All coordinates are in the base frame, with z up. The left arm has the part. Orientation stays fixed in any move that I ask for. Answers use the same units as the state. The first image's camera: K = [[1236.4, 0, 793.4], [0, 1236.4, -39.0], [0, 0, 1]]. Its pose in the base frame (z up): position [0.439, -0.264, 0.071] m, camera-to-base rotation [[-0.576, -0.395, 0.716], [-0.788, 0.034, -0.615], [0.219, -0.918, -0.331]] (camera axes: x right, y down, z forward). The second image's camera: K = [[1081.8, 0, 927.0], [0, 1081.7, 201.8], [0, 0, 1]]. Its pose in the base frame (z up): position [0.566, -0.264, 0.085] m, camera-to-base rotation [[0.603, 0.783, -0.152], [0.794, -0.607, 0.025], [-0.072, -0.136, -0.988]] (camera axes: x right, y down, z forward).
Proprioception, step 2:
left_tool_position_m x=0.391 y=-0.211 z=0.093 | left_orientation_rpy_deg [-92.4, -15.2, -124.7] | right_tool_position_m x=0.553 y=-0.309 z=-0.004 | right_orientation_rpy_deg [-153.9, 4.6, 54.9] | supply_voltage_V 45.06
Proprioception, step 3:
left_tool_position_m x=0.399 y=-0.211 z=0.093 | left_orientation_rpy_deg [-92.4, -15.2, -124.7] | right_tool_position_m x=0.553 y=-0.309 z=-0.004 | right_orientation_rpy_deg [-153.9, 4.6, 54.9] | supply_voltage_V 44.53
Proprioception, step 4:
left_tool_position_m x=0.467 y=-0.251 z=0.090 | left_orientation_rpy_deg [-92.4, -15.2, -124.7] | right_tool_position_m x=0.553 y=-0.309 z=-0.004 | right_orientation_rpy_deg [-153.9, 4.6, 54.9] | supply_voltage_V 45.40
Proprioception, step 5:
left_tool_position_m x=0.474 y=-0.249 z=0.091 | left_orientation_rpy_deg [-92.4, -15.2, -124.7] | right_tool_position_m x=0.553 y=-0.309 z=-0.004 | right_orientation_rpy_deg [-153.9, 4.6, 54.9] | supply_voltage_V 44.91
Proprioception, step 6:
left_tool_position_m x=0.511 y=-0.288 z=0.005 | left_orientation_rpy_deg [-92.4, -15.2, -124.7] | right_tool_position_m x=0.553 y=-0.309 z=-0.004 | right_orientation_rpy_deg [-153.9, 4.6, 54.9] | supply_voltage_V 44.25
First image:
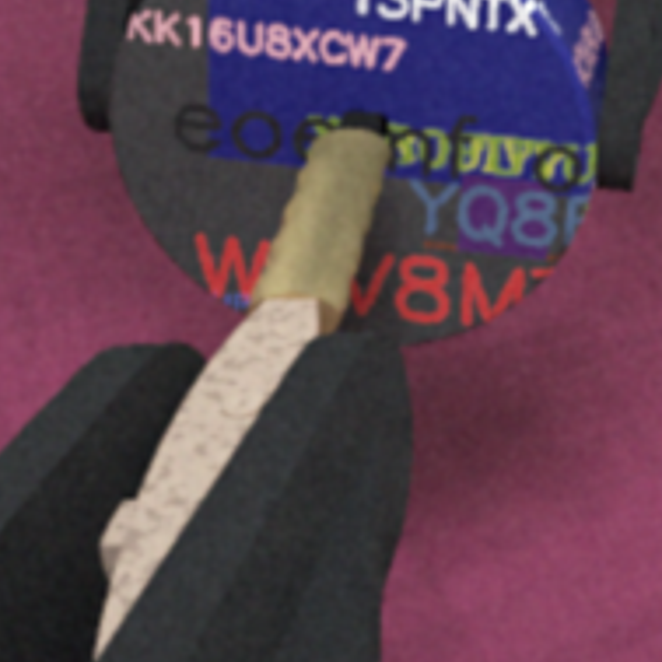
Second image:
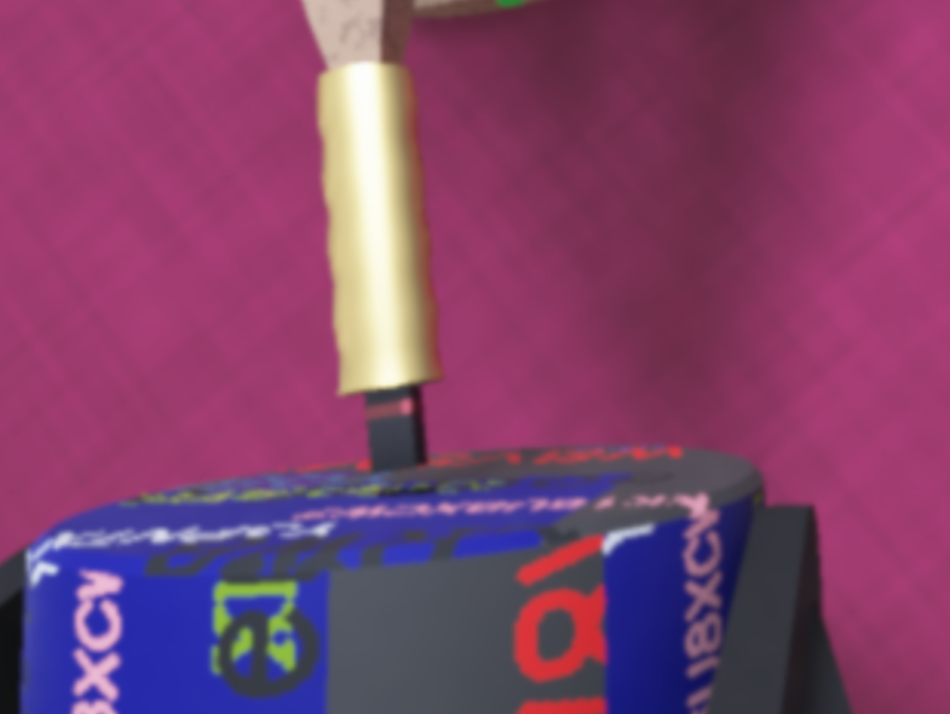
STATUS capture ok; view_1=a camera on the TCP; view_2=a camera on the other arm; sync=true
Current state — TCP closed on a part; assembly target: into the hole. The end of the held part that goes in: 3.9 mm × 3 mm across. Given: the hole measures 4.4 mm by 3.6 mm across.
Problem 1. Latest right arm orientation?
[-153.9, 4.6, 54.9]
